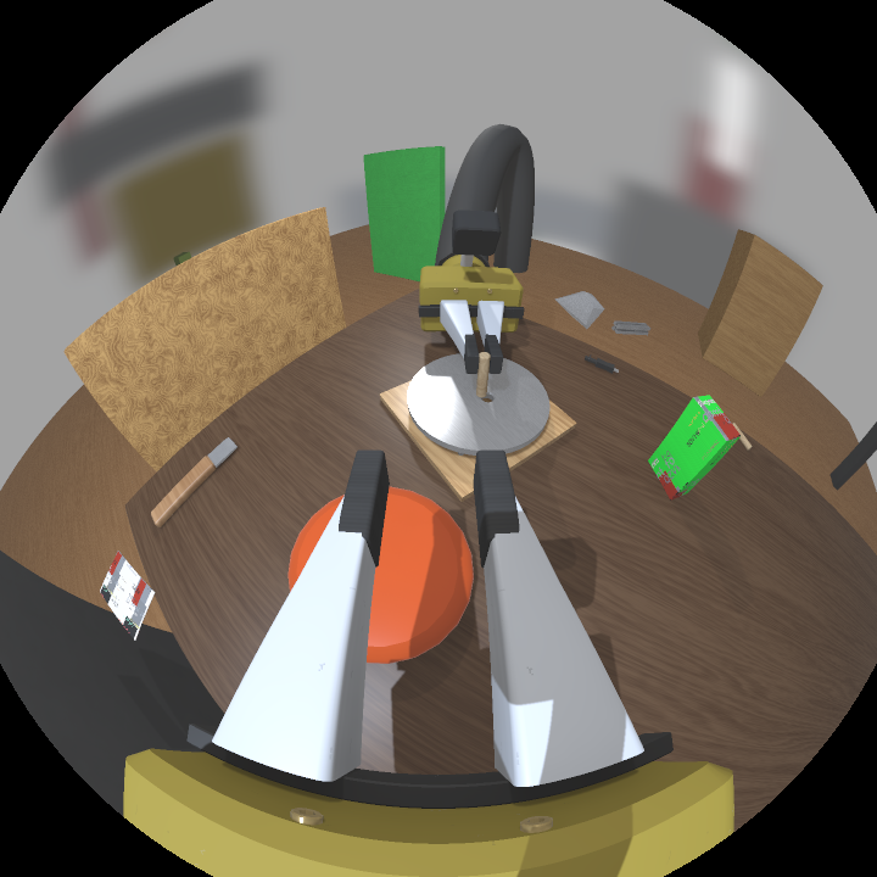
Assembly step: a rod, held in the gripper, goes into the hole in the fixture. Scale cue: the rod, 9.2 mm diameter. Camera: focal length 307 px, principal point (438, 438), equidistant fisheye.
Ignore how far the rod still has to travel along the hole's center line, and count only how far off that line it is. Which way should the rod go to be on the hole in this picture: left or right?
right

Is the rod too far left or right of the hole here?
left

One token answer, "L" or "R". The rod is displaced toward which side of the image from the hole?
L
